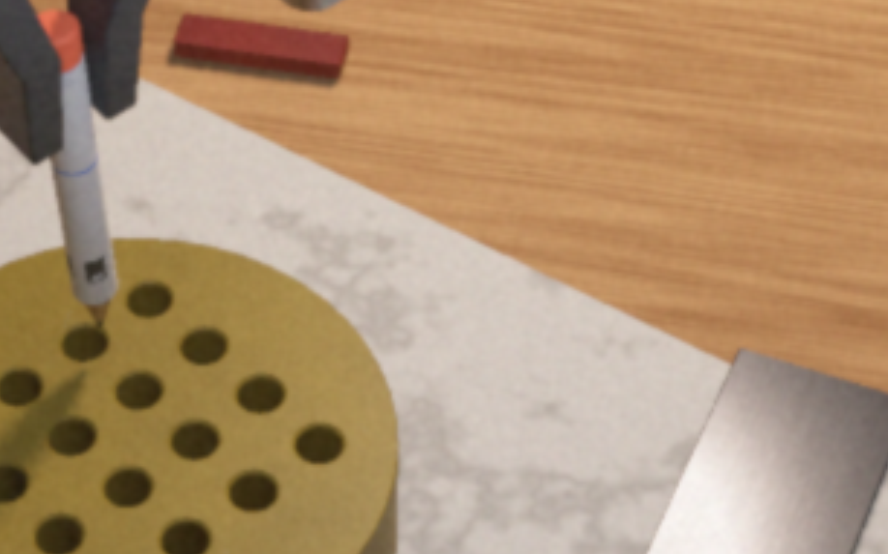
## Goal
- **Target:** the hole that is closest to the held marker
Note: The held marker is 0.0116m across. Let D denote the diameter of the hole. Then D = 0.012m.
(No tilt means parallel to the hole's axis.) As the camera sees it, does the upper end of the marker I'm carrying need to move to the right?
Yes

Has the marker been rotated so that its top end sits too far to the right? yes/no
no

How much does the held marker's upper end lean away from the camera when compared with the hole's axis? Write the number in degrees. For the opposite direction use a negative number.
-2.1

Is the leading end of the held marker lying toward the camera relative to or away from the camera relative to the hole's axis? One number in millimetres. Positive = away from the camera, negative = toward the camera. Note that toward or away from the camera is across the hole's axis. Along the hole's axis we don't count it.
-3.4
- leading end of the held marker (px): (100, 326)
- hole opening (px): (84, 342)
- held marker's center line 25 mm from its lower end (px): (90, 263)
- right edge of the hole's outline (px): (107, 339)
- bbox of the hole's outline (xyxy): [61, 325, 107, 360]
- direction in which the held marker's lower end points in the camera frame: [0.12, 0.62, 0.78]
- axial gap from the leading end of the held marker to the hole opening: 9.5 mm
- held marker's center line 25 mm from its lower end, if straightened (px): (93, 260)
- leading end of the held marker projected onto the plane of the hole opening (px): (103, 350)
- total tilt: 2.7°
